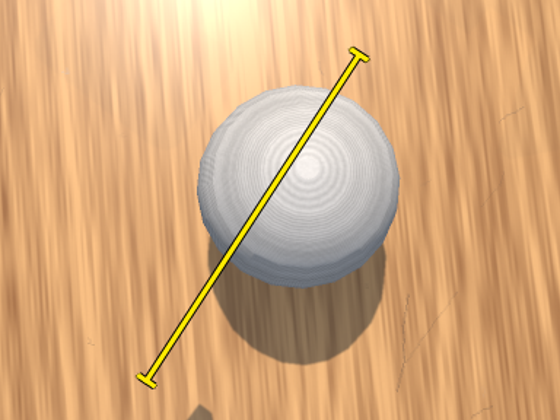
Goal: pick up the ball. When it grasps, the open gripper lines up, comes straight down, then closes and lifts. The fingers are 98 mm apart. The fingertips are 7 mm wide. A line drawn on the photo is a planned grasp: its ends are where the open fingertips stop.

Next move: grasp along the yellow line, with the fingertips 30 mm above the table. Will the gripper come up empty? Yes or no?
No
